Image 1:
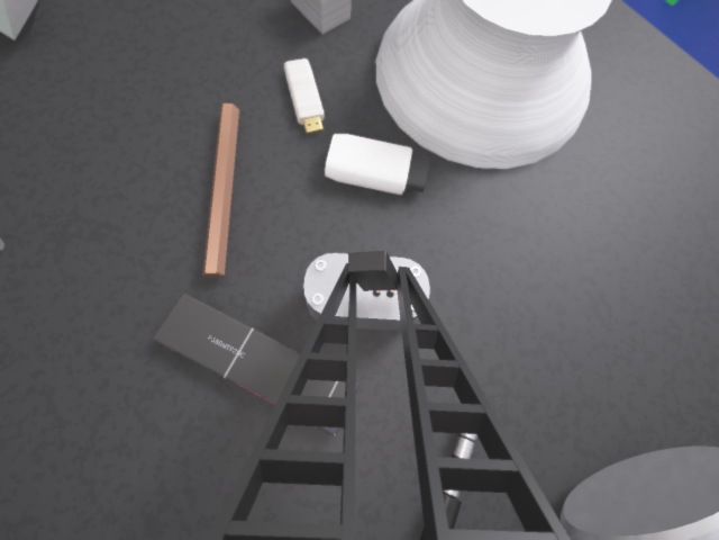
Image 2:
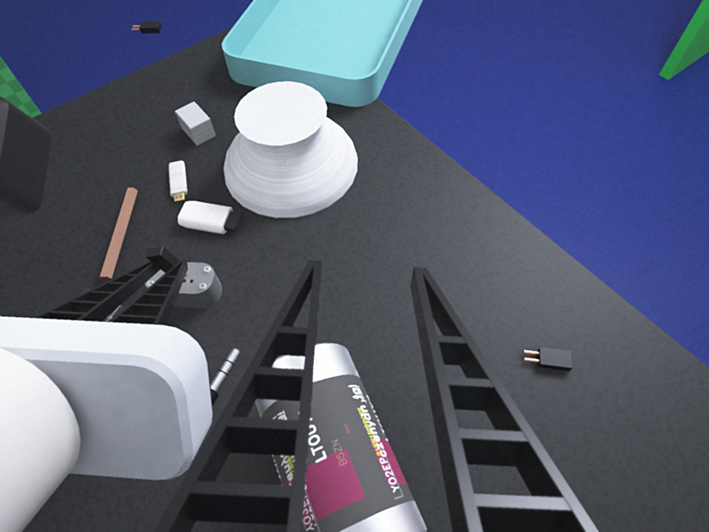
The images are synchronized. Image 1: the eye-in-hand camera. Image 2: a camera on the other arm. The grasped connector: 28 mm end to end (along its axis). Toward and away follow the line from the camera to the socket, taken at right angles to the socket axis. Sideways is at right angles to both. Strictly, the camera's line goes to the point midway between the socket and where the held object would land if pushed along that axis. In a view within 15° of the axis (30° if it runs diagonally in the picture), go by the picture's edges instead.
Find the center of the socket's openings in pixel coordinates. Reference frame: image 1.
[383, 293]
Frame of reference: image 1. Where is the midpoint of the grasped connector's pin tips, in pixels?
[385, 289]
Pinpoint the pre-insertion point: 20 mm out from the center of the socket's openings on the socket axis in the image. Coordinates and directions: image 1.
[390, 277]
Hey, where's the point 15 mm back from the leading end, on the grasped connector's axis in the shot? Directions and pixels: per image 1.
[376, 276]
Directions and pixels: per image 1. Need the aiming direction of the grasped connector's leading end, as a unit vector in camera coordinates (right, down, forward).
[0.25, 0.33, 0.91]
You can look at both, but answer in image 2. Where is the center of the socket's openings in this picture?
[187, 280]
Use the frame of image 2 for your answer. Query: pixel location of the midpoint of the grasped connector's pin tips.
[182, 275]
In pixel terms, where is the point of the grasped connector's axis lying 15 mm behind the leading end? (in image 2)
[168, 263]
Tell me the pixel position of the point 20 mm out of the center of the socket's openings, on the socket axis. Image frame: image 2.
[177, 264]
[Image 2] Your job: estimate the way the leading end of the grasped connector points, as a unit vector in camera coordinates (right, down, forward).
[0.35, 0.51, 0.79]
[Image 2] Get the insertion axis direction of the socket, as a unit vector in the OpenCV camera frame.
[0.04, 0.52, 0.85]
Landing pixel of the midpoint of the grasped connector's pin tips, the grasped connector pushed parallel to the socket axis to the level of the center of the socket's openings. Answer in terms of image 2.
[187, 282]
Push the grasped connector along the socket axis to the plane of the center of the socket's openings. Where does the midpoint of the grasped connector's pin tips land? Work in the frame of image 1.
[383, 296]
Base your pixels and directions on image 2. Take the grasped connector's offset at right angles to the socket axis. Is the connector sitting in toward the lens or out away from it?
in
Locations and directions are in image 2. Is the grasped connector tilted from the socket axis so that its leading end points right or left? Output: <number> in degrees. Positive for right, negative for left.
13.6
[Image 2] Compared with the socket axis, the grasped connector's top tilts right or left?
Left
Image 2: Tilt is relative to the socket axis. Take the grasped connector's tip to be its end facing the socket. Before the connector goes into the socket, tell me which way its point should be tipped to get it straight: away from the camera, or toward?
Away
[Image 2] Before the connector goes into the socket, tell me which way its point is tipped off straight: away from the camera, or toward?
Toward
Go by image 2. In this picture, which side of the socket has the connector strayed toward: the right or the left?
It has strayed toward the left.
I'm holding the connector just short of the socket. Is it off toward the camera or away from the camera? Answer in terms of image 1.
It's off toward the camera.
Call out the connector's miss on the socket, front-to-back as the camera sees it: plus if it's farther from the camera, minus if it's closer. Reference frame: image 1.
-1 mm
